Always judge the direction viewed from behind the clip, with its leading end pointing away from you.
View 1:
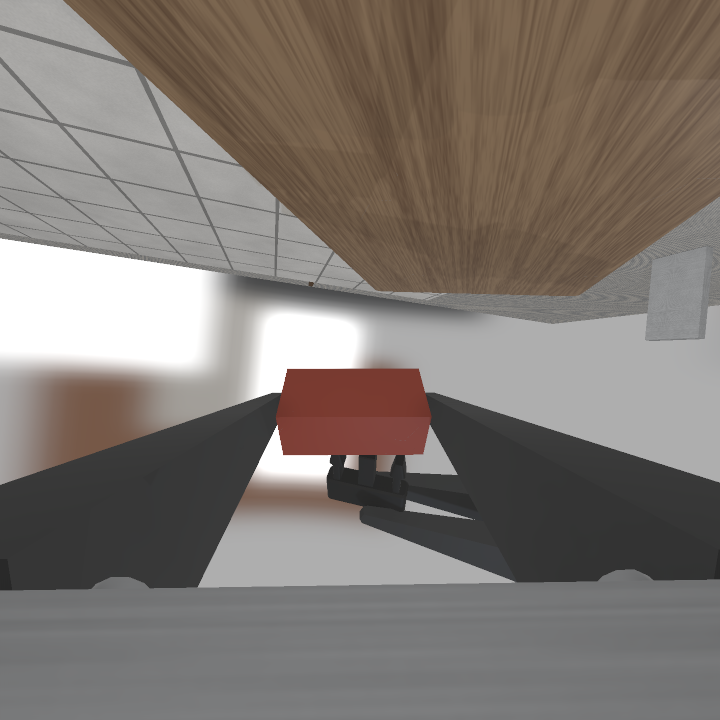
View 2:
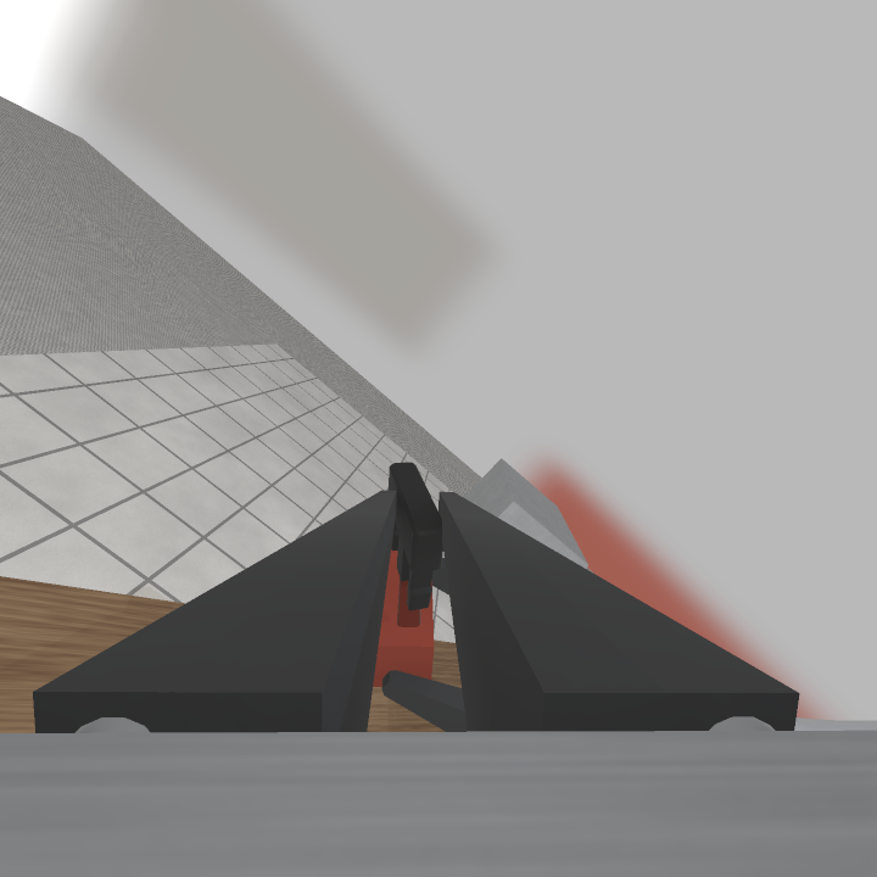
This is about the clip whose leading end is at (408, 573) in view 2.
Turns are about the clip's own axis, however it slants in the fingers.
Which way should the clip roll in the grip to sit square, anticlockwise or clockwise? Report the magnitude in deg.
Clockwise, 15 degrees
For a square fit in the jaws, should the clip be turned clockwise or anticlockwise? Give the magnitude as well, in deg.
Clockwise, 15 degrees
